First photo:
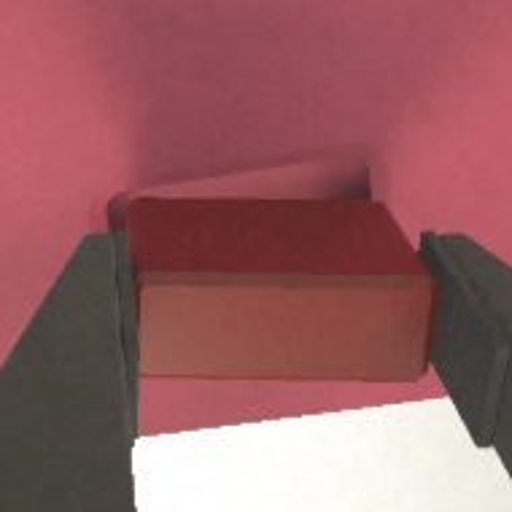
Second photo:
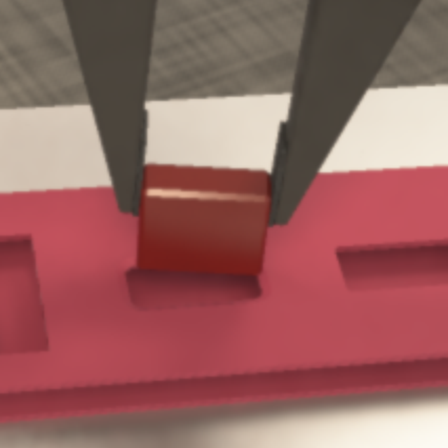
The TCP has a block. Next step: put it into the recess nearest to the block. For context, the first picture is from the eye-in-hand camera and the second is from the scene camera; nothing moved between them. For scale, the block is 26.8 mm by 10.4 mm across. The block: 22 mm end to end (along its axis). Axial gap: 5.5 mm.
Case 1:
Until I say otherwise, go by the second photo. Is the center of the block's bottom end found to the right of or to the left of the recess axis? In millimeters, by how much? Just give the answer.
Right, 0.6 mm
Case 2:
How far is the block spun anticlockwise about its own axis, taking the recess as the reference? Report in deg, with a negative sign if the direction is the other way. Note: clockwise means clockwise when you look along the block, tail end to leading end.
-10
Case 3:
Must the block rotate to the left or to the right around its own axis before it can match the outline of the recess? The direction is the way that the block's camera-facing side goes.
Right
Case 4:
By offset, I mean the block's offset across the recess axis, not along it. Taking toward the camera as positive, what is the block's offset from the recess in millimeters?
-0.9 mm
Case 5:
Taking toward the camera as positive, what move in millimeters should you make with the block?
0.9 mm
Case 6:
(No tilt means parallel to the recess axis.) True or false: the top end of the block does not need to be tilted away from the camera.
True
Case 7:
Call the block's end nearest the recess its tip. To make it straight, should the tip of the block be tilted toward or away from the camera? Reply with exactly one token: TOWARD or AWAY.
AWAY
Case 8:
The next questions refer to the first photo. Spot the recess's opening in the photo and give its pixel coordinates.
[241, 228]
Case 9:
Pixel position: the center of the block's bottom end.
[253, 243]
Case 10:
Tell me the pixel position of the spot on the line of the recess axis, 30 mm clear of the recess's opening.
[278, 374]
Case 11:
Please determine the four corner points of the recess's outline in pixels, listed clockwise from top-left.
[102, 198], [370, 156], [377, 258], [120, 296]
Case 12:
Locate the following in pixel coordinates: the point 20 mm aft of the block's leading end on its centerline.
[279, 323]
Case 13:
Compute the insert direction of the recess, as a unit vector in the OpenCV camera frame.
[0.03, -0.47, 0.88]
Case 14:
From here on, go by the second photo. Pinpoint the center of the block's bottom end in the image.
[198, 259]
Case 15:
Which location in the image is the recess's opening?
[194, 279]
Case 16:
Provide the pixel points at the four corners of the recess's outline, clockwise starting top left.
[123, 263], [253, 254], [264, 295], [132, 305]
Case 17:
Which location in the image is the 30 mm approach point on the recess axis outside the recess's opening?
[205, 178]
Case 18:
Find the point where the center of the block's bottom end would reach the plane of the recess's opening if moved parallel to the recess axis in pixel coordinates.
[196, 276]
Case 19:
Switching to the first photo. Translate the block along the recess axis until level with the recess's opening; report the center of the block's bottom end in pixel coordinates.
[247, 221]
